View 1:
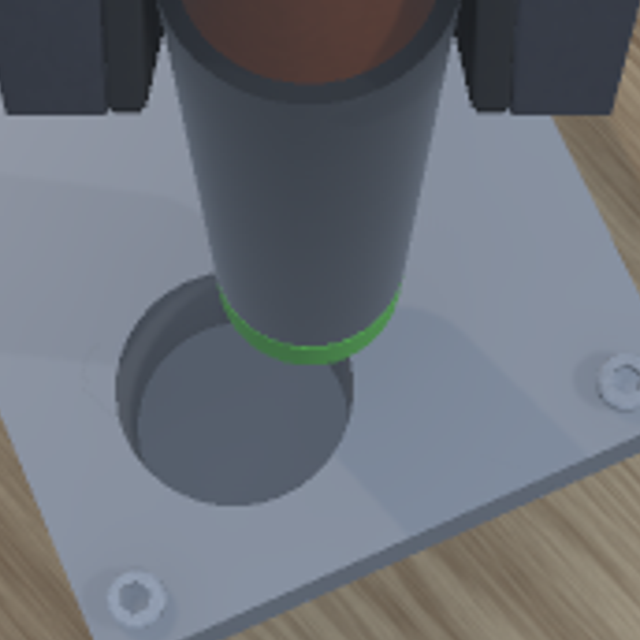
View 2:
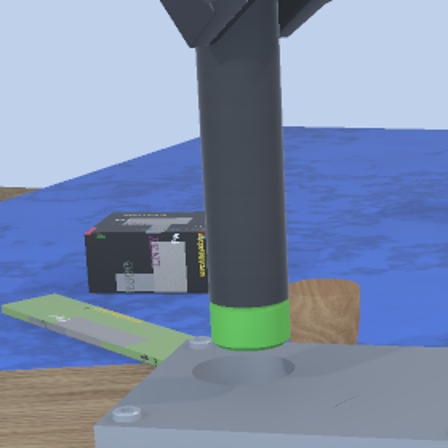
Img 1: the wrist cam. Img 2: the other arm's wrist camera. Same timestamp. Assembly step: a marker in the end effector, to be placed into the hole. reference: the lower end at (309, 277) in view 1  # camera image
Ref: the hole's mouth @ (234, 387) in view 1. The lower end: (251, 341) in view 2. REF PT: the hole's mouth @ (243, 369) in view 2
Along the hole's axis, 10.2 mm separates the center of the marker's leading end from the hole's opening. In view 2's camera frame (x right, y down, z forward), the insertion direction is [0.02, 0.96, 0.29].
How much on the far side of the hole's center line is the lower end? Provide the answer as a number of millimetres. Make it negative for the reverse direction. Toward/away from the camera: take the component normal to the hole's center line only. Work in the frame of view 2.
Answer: -11.7
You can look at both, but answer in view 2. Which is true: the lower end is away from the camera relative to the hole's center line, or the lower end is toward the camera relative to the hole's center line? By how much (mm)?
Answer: 11.7 mm toward
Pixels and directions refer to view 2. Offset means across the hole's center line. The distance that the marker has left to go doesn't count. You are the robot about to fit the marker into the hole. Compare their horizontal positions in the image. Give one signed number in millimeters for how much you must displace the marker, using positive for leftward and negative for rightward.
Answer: +2.1 mm
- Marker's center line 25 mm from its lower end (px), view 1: (309, 209)
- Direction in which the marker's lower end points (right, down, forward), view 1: [0.00, 0.21, 0.98]
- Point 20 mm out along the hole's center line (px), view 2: (239, 287)
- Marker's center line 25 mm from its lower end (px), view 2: (246, 233)
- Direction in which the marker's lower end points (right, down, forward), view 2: [0.02, 0.96, 0.29]
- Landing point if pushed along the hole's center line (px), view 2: (253, 383)
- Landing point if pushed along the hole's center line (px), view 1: (309, 300)
